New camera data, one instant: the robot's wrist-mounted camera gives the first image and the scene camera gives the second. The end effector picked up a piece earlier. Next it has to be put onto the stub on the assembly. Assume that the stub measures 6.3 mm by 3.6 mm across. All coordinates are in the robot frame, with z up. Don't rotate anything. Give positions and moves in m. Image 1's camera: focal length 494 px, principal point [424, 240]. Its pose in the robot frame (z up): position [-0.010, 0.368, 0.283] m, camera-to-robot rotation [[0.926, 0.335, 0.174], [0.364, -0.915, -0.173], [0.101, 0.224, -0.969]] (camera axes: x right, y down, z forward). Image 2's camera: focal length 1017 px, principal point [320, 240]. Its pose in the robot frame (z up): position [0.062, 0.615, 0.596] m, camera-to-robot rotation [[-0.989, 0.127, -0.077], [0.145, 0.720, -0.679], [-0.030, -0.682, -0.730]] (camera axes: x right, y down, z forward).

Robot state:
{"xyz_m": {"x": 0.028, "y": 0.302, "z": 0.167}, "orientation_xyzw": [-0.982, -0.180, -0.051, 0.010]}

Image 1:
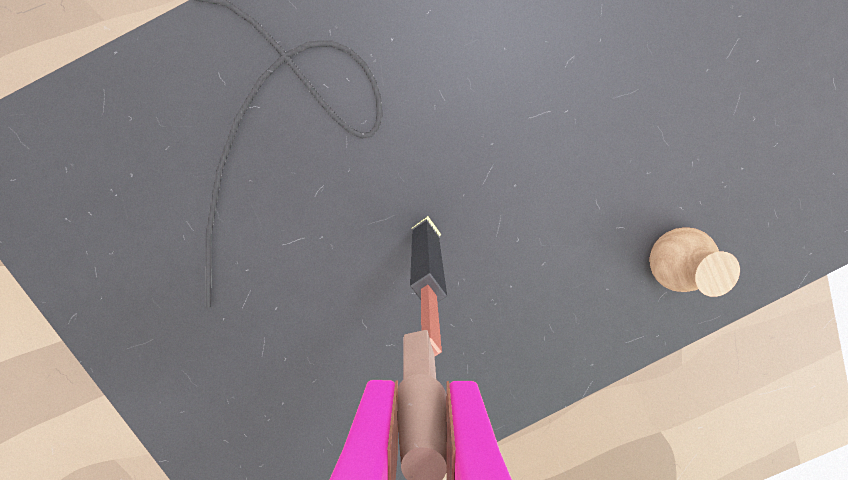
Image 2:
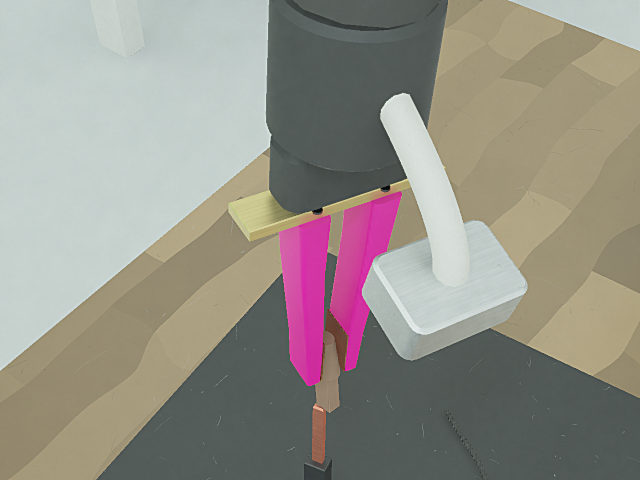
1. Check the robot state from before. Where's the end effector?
{"x": 0.028, "y": 0.302, "z": 0.167}

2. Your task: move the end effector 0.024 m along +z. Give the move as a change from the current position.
{"x": 0.000, "y": 0.000, "z": 0.024}

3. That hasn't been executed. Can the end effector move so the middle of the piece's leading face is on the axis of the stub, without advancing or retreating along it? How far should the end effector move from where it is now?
{"x": 0.005, "y": 0.000, "z": 0.000}
